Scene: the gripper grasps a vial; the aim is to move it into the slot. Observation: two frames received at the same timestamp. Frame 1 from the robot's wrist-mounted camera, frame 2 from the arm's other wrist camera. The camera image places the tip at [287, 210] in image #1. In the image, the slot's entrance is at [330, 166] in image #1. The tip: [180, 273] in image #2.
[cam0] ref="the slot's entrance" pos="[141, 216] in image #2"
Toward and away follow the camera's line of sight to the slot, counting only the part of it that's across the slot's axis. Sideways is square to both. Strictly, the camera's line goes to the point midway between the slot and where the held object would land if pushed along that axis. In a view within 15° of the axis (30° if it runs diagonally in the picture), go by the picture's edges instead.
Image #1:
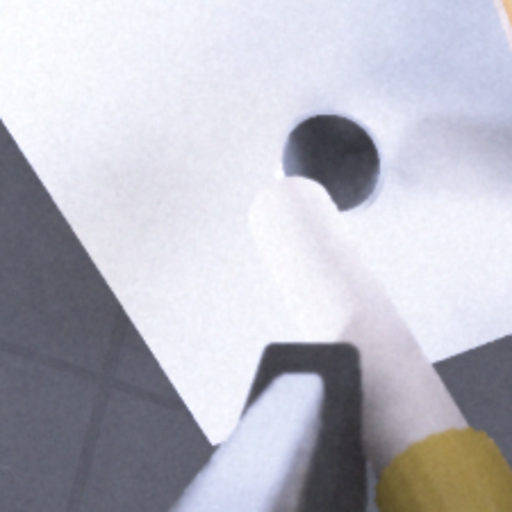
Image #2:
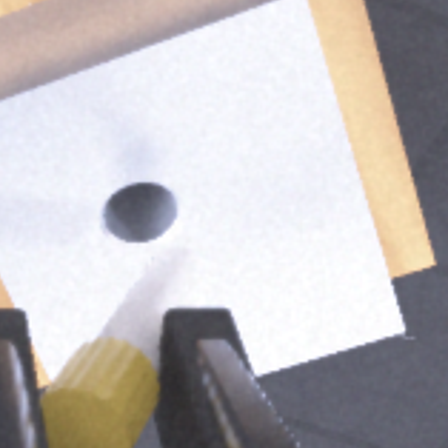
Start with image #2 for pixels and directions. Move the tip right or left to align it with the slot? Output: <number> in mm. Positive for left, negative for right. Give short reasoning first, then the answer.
Tip at [180, 273], slot at [141, 216]
Gap along the axis ≈ 13.3 mm
Pushed straight in, it lands at [161, 216]
Its miss has a component of 18.8 px right
Scale that way ≈ 7.02 px/mm
Offset = 18.8 / 7.02 = 2.7 mm
So: +2.7
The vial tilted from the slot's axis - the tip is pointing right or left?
right
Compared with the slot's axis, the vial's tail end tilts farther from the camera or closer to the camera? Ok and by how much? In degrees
closer, 25°
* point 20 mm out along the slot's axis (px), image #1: [307, 235]
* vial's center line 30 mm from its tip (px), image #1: [405, 420]
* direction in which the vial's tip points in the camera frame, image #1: [-0.41, -0.71, 0.57]
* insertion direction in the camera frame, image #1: [0.01, -0.55, 0.84]
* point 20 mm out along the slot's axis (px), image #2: [170, 306]
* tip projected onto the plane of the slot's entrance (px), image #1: [304, 167]
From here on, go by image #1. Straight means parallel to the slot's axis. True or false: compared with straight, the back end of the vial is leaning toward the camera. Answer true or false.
false
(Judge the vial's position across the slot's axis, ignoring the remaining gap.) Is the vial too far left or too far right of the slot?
left
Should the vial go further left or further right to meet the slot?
right
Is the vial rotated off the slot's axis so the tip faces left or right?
left
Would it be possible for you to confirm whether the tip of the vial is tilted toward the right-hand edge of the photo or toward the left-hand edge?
It is tilted toward the left-hand edge.
